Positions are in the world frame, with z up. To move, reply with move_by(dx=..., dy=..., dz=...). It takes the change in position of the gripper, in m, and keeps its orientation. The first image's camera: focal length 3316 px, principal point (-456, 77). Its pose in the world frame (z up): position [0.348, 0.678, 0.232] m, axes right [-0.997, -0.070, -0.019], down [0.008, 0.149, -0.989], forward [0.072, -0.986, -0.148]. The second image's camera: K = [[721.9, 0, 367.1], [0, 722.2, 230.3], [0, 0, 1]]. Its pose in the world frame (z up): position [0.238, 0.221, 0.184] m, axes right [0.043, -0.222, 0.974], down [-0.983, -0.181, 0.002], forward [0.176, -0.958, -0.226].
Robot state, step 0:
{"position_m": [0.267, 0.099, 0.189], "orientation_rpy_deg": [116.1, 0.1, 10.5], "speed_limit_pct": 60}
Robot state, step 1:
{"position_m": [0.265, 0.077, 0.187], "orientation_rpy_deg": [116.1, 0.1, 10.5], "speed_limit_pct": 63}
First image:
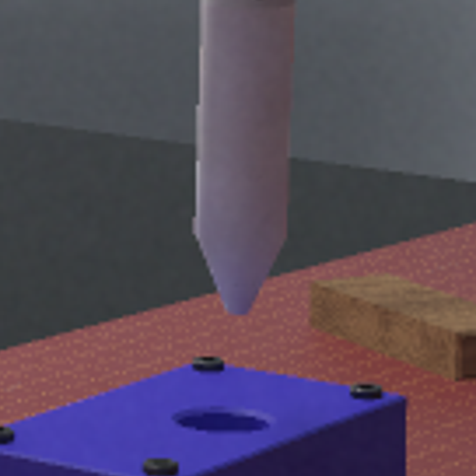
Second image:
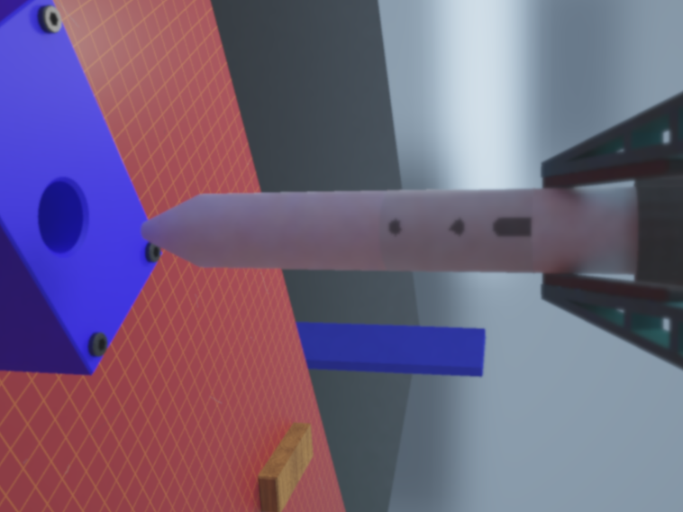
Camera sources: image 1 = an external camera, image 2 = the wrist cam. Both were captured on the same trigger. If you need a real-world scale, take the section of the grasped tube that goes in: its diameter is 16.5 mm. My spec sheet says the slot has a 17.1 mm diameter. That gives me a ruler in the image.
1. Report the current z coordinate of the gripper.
0.187 m
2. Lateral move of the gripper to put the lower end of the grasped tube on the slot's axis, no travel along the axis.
move_by(dx=0.003, dy=0.003, dz=0.000)
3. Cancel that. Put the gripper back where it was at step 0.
move_by(dx=0.002, dy=0.022, dz=0.002)
